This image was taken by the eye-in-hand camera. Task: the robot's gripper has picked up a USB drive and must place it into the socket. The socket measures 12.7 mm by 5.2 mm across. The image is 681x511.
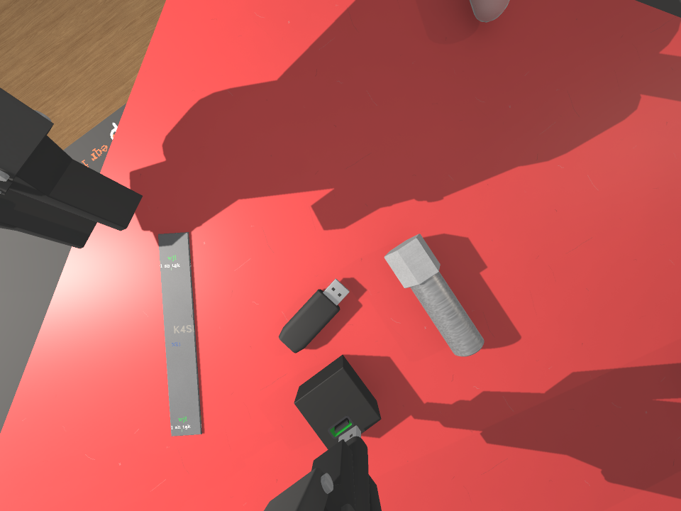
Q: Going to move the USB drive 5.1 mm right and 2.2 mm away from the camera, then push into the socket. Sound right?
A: Not yet. That move goes the wrong way. Tilt the USB drive's tail end 4.7° right, pivoting on its leading end. Move the USB drive 5.1 mm left and 2.2 mm away from the camera. Then slide it straight in.
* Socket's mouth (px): [340, 427]
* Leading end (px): [350, 434]
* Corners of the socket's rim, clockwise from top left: [329, 430], [347, 417], [352, 424], [334, 437]
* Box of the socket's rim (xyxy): [329, 417, 352, 437]
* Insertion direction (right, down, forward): [0.00, 0.00, 1.00]
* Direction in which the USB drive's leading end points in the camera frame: [0.08, 0.00, 1.00]
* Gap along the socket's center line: 8.8 mm
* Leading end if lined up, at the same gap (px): [340, 438]
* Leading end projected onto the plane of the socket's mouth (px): [349, 423]
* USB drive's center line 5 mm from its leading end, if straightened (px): [350, 441]
